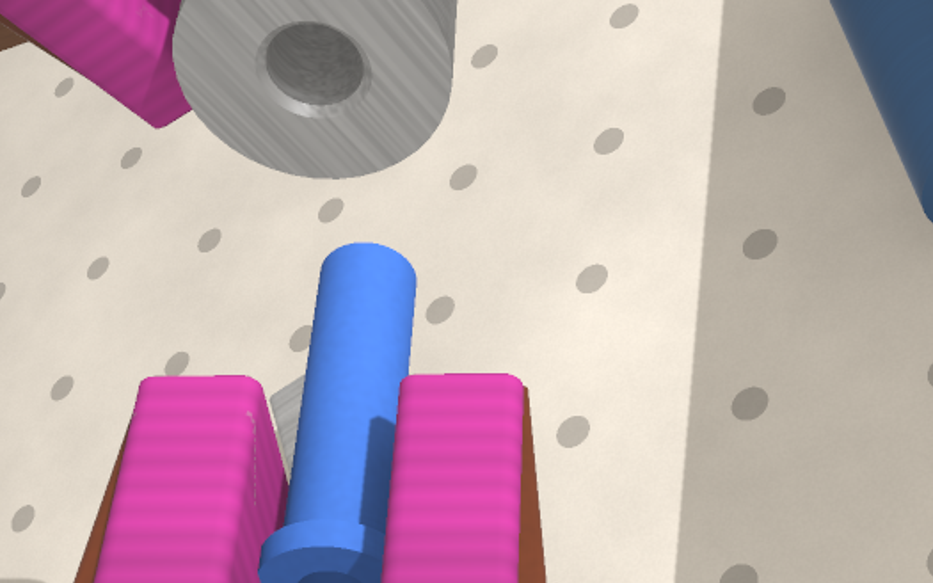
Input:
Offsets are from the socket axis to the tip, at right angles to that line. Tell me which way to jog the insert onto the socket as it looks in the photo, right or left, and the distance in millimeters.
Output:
Left, 6.0 millimeters
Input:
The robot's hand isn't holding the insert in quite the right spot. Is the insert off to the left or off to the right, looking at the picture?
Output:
It's off to the right.
